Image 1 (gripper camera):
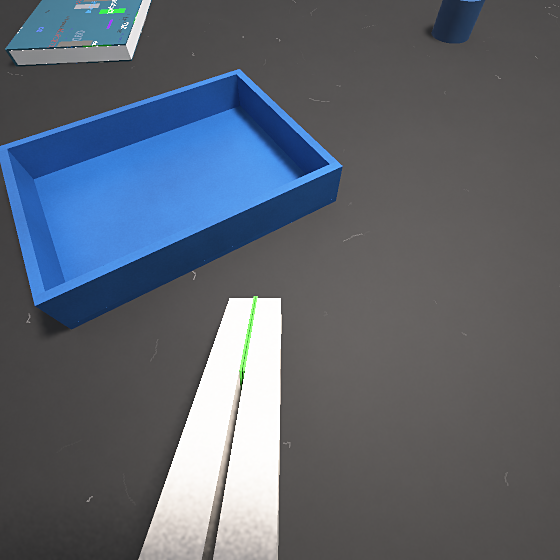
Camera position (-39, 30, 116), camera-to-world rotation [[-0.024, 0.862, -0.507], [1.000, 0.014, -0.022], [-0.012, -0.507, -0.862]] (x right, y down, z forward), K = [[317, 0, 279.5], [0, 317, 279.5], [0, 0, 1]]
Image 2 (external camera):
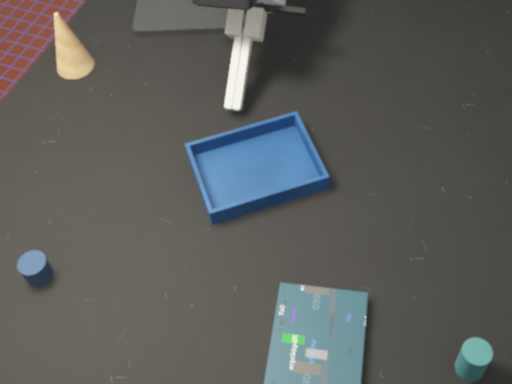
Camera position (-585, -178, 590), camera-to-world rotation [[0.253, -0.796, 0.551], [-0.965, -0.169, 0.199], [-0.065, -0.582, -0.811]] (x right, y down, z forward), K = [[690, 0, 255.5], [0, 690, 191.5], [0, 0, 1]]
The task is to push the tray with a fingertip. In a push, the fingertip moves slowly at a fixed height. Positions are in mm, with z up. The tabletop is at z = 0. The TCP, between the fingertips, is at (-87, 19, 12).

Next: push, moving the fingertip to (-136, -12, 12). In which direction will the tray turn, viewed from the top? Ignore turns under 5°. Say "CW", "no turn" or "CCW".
no turn

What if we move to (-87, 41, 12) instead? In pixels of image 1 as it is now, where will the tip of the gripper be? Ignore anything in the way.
(318, 311)

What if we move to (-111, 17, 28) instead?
(252, 230)

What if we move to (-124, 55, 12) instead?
(348, 232)

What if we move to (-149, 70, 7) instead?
(374, 197)
